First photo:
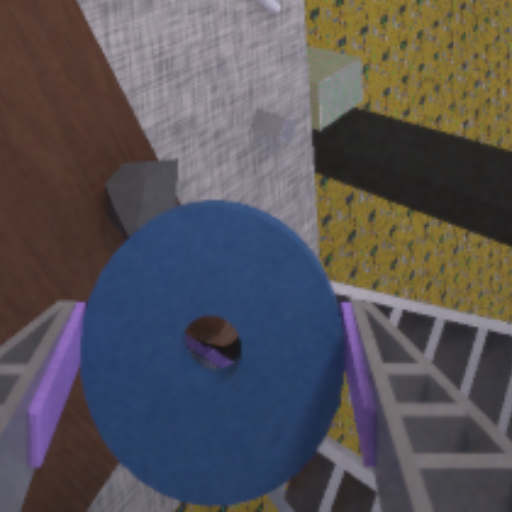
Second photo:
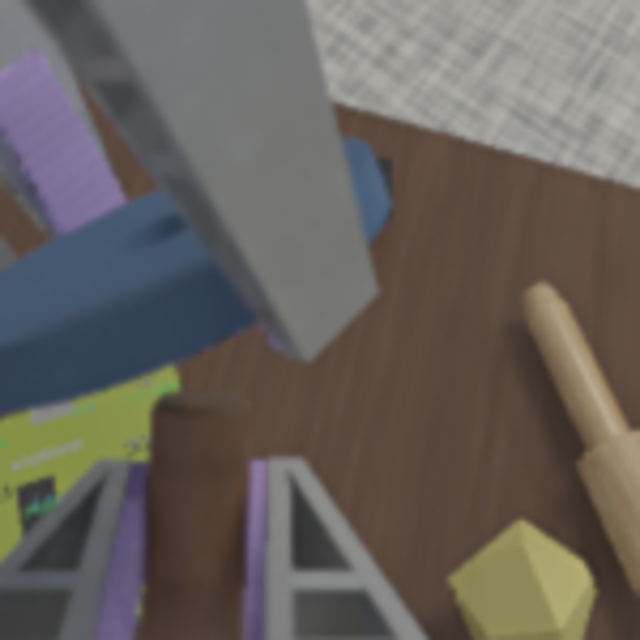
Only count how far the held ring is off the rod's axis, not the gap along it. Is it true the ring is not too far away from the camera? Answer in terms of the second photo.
Yes

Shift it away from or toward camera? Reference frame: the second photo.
Away

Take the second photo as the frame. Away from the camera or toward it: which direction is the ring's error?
Toward the camera.

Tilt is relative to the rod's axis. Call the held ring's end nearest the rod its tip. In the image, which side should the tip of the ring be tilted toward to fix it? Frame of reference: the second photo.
Left

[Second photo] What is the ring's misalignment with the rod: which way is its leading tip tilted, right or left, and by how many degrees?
Right, 22 degrees

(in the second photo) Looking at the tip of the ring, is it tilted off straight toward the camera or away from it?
Away

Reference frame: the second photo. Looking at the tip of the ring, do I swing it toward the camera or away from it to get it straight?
Toward

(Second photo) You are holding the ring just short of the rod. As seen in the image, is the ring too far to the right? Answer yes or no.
No

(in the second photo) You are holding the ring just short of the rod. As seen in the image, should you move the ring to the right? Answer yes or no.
Yes

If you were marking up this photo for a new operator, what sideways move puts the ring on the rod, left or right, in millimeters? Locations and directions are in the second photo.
Right, 3 mm
